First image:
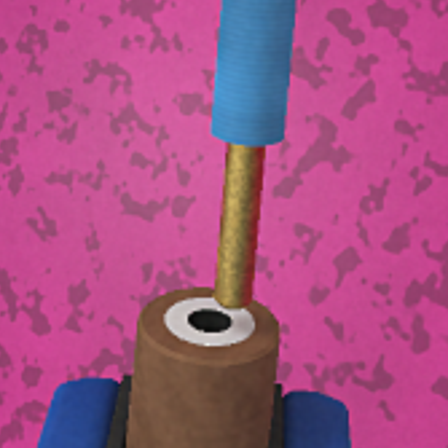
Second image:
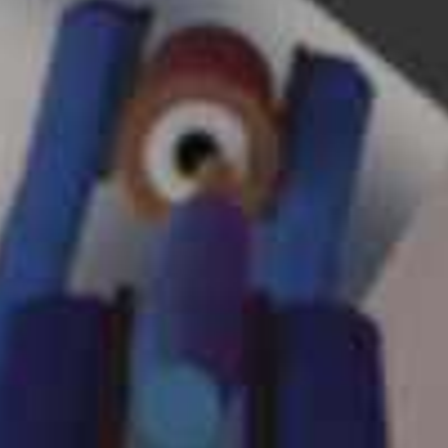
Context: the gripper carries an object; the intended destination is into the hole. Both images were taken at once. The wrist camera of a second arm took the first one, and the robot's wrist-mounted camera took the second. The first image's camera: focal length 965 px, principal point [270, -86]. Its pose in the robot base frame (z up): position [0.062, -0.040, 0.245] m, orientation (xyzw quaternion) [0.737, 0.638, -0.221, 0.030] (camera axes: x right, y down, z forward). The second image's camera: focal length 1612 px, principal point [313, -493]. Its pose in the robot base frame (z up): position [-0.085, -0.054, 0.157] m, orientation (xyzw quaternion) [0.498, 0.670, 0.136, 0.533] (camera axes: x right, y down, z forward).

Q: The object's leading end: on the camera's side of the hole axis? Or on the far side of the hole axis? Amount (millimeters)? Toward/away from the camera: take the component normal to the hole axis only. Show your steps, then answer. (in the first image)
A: The first image: tip at [232, 303], hole at [209, 321]
The second image: tip at [216, 177], hole at [197, 155]
Let g be the gap along the axis, d the offset away from the first image's camera, and s the offset to the right in the first image
s ≈ 2.1 mm
In the first image it looks 1.9 mm out along the axis: 0.88 g + 0.48 d - 0.01 s = 1.9
In the second image it looks 1.7 mm out along the axis: 0.26 g - 0.96 d + 0.08 s = 1.7
Solving: g = 2.7 mm, d = -0.9 mm
Answer: Camera's side, 0.9 mm
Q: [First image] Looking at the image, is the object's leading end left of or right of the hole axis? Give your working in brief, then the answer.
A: Tip at [232, 303], hole at [209, 321]
Gap along the axis ≈ 2.6 mm
Pushed straight in, it lands at [230, 327]
Its miss has a component of 20.7 px right
Scale that way ≈ 9.65 px/mm
Offset = 20.7 / 9.65 = 2.1 mm
Answer: Right
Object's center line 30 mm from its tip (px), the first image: [257, 17]
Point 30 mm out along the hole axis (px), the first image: [238, 39]
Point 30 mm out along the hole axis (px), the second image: [179, 267]
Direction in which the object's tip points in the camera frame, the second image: [-0.02, 0.14, 0.99]
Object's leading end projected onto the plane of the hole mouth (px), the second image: [217, 169]
